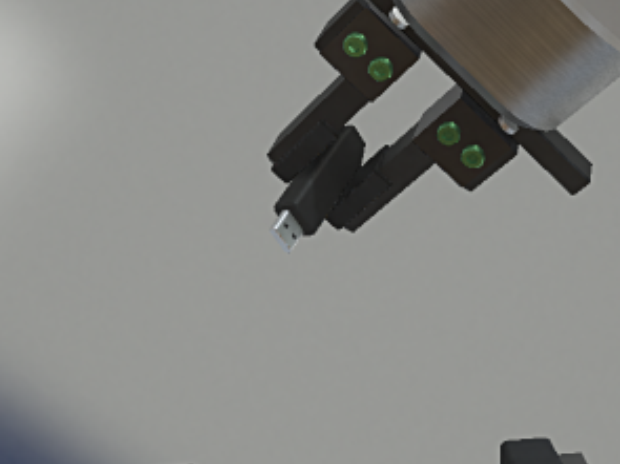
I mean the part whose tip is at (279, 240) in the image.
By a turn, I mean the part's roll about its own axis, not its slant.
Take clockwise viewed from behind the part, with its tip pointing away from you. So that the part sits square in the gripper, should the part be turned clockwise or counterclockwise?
Clockwise

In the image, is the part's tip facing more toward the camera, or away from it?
Toward
